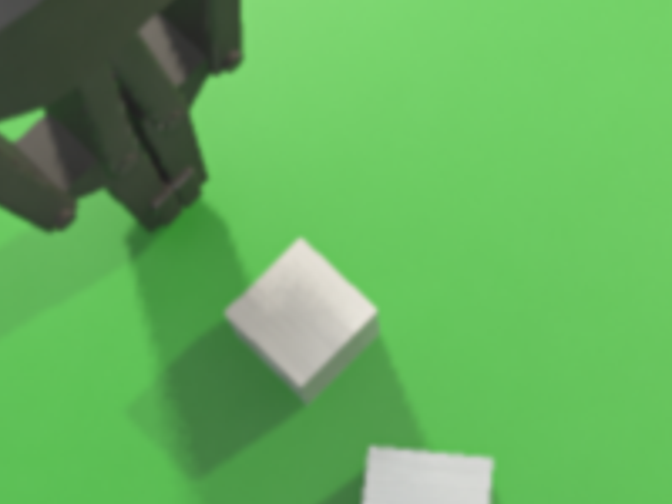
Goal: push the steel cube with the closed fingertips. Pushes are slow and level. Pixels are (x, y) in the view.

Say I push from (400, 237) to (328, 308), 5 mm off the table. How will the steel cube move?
It slides along with almost no turn.
